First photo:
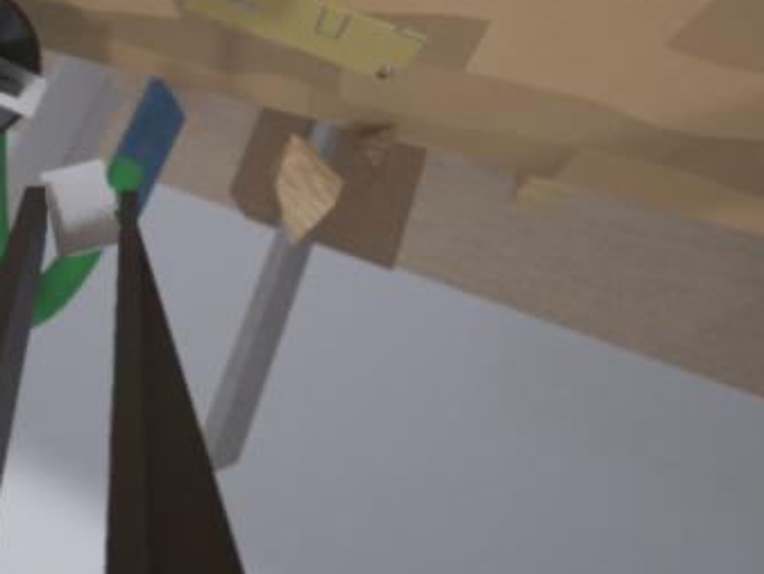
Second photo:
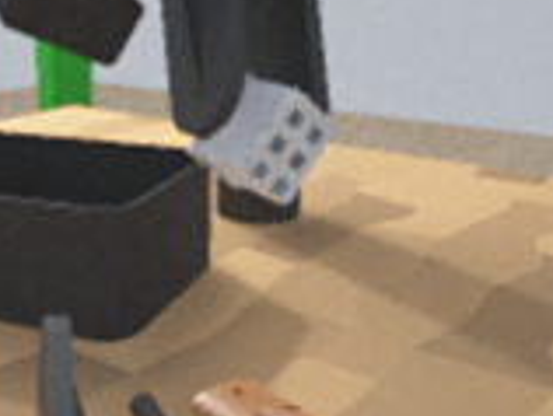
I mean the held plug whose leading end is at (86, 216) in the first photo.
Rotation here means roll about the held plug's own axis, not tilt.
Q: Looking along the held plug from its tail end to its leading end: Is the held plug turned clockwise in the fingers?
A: no
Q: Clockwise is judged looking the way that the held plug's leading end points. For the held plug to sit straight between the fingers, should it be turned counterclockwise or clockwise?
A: clockwise
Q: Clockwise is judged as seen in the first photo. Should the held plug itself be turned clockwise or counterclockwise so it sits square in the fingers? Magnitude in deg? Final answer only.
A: clockwise, 16.3°
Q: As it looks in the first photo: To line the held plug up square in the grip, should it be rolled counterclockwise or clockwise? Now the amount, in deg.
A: clockwise, 16.3°
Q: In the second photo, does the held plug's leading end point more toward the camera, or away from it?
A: toward
